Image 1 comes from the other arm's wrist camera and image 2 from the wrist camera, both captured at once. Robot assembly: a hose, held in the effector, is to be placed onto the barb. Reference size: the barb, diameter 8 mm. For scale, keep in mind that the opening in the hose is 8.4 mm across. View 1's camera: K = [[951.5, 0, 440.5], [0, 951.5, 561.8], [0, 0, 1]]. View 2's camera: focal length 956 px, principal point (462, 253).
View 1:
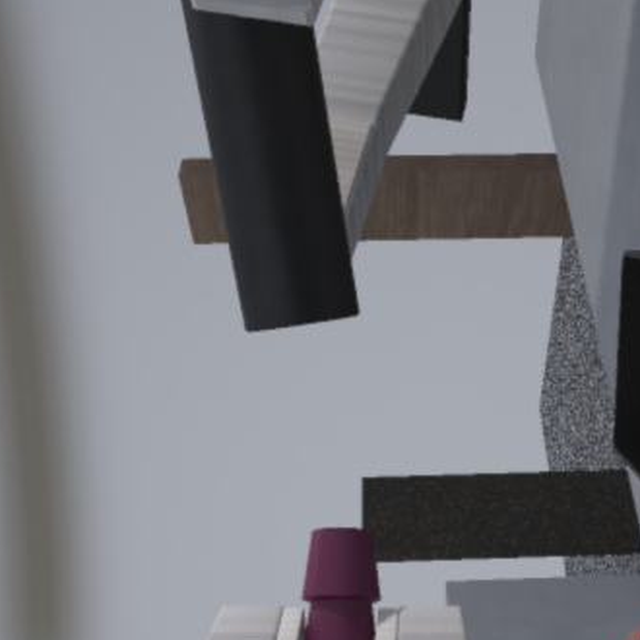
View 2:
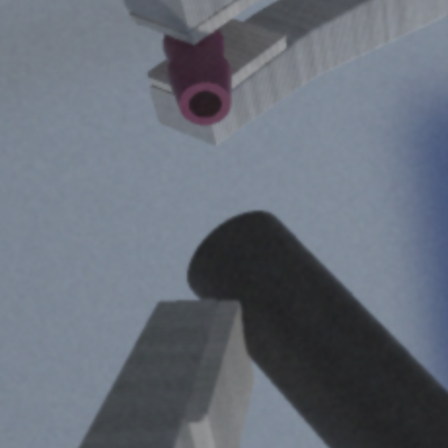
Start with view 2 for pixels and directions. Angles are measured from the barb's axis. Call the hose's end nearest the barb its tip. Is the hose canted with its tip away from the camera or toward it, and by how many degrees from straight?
Tip toward the camera, 8°
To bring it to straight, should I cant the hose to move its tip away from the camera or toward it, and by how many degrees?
Tip away from the camera, 8°
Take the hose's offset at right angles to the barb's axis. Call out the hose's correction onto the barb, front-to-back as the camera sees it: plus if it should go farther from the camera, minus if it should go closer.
-4.5 mm
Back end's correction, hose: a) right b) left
b
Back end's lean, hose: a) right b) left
a
